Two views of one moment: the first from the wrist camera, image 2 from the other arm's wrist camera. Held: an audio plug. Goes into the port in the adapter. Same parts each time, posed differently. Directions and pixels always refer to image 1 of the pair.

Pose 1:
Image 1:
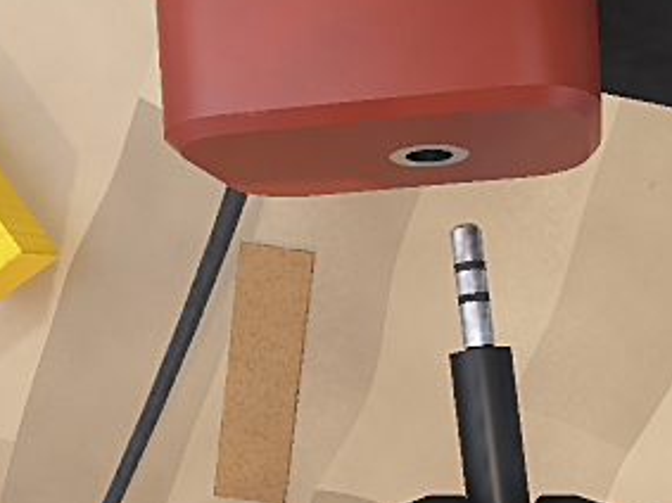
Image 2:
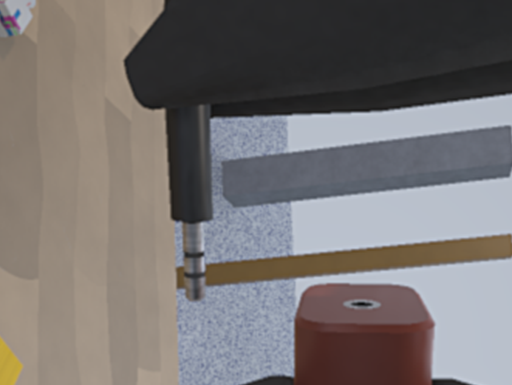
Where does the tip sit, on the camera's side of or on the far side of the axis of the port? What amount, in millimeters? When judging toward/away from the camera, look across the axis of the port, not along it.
28.8 mm to the far side
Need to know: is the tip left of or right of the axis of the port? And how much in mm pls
3.0 mm right
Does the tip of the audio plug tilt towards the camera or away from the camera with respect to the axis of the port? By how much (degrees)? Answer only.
2.0° away
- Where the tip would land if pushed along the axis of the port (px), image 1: (465, 224)
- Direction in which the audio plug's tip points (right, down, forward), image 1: [-0.12, -0.99, 0.00]

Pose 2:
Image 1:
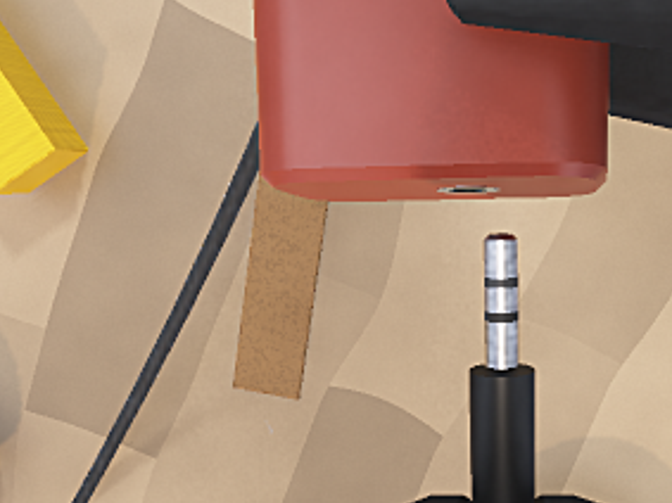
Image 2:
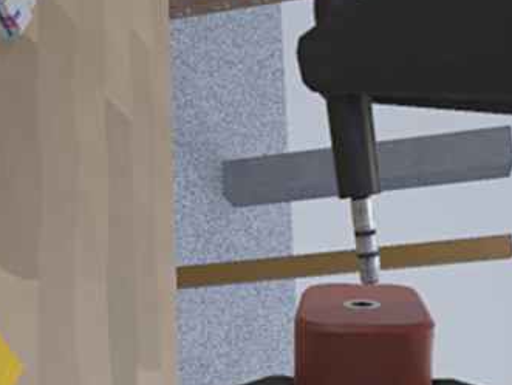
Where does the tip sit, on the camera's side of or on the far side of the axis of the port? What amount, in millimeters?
1.7 mm to the camera's side
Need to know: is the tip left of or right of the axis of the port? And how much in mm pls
3.3 mm right
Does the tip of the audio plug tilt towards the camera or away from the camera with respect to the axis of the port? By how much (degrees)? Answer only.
8.7° towards
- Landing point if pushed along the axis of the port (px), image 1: (500, 187)
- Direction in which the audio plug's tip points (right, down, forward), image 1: [-0.02, -0.95, -0.31]

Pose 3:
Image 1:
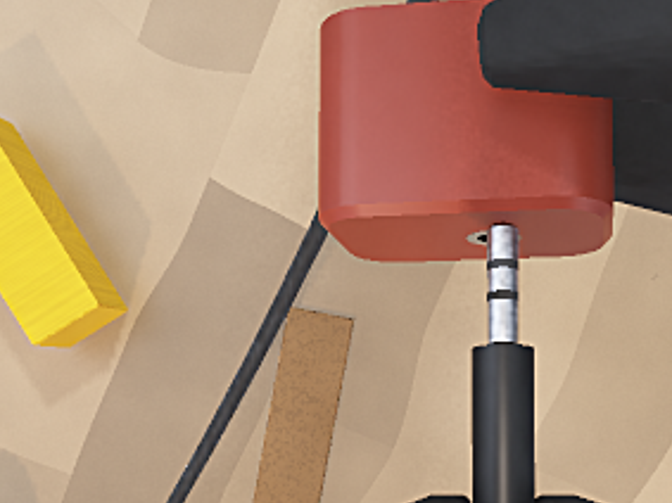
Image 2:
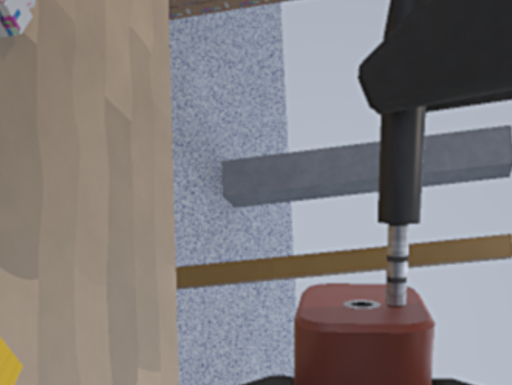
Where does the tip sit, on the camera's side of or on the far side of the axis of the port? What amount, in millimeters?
5.7 mm to the camera's side
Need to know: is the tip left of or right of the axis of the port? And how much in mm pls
1.0 mm right
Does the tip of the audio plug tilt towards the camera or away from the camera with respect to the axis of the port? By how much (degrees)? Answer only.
0.0°
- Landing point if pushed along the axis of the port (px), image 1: (502, 224)
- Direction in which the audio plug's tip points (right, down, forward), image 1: [0.00, -1.00, 0.05]

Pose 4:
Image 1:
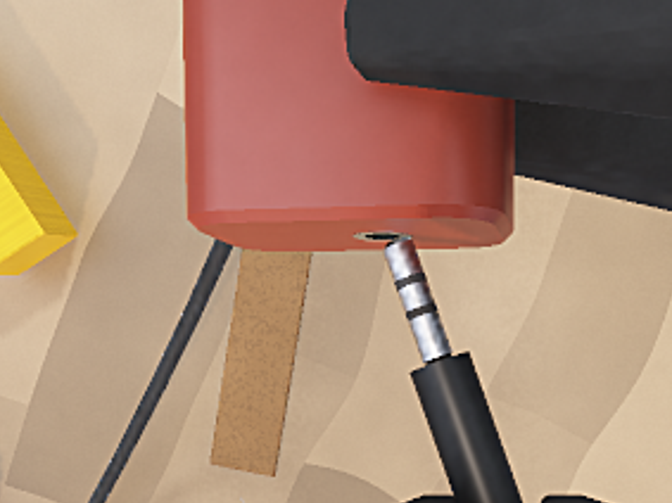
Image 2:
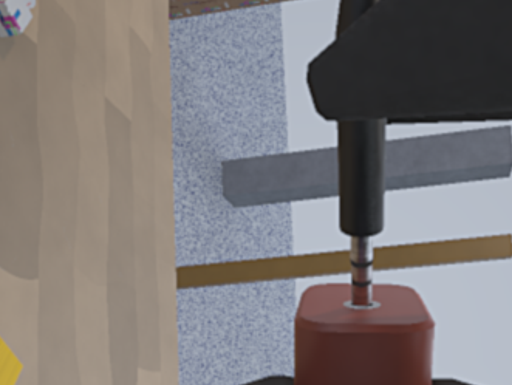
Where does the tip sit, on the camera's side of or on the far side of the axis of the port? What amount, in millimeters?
0.2 mm to the camera's side
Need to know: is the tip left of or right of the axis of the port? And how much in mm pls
1.5 mm right
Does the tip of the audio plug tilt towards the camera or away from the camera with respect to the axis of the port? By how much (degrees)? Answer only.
2.2° away
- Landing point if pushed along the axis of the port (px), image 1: (396, 236)
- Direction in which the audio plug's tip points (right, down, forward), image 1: [-0.34, -0.94, -0.05]

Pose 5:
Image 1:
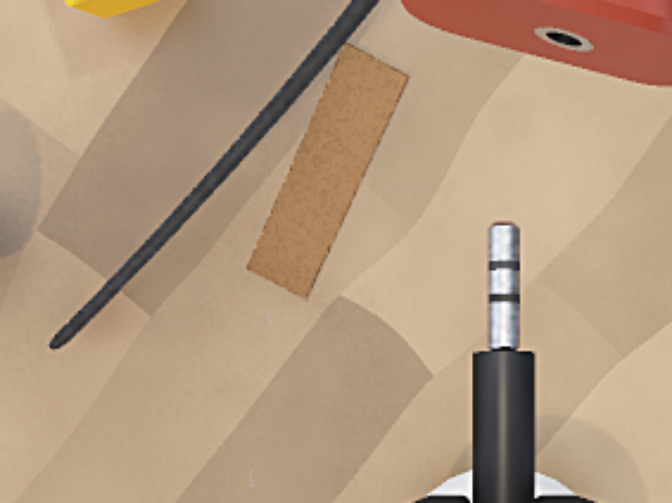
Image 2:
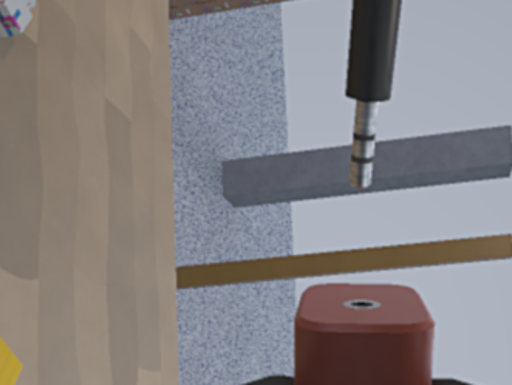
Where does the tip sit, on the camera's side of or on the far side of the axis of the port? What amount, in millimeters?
1.0 mm to the far side
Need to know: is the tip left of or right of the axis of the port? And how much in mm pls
0.7 mm left
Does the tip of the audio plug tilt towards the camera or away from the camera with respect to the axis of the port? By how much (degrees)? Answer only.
5.9° away
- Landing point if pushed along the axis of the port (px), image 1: (557, 39)
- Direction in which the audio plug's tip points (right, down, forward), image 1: [0.00, -1.00, -0.06]

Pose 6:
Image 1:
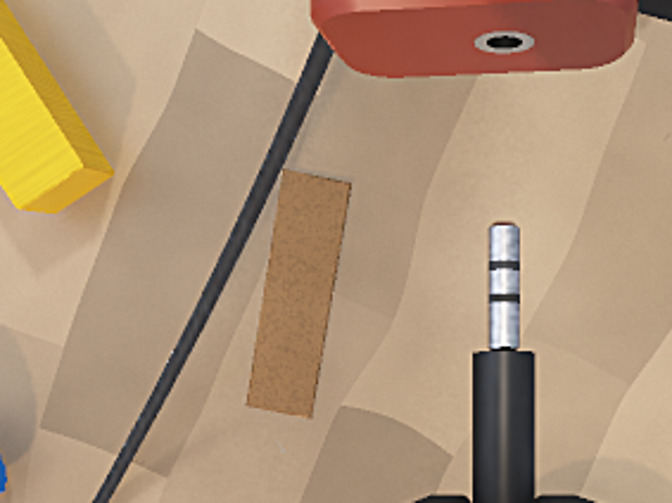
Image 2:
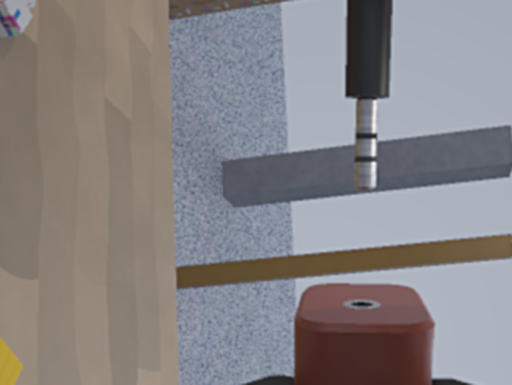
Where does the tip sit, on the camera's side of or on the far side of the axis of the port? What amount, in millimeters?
0.0 mm
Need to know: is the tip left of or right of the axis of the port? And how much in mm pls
0.0 mm
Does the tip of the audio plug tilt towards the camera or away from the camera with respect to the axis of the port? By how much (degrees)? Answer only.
0.0°
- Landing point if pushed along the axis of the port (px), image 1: (504, 42)
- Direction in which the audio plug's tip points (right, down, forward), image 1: [0.00, -1.00, -0.06]
